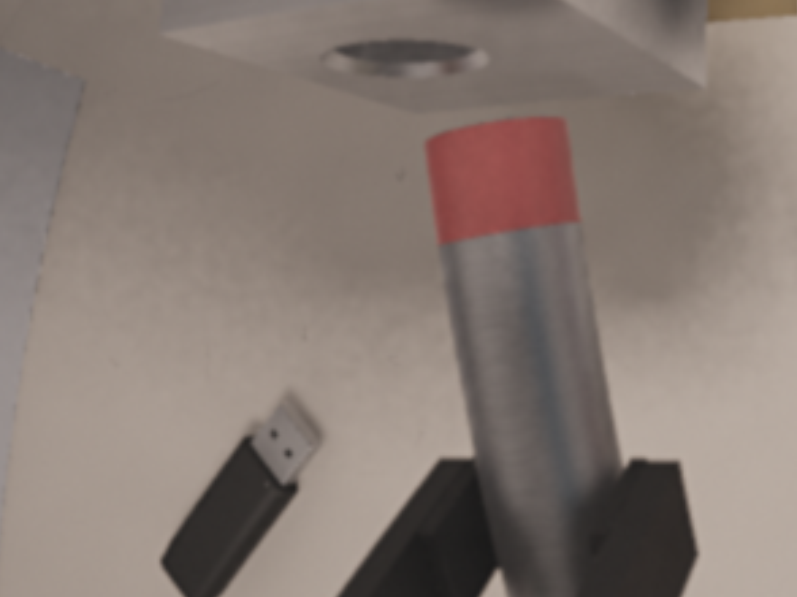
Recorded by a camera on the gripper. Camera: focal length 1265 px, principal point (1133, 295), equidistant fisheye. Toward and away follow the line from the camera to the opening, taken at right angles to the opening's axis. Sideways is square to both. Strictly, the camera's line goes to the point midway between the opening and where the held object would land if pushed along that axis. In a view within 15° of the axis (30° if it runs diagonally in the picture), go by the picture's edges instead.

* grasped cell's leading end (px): (495, 129)
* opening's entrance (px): (404, 59)
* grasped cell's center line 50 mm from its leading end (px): (564, 533)
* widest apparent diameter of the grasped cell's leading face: 145 px
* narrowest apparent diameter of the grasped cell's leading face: 19 px
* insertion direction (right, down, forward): [-0.04, -1.00, 0.01]
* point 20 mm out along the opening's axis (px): (401, 223)
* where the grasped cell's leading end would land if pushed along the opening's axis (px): (496, 57)
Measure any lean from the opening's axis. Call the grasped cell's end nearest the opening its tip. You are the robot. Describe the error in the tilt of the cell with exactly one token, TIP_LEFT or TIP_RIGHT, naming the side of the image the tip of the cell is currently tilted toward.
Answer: TIP_LEFT
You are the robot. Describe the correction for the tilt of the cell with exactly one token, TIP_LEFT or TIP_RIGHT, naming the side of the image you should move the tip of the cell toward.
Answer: TIP_RIGHT
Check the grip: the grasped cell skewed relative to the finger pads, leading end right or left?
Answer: left
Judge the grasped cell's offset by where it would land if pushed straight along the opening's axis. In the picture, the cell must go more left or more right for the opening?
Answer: More left
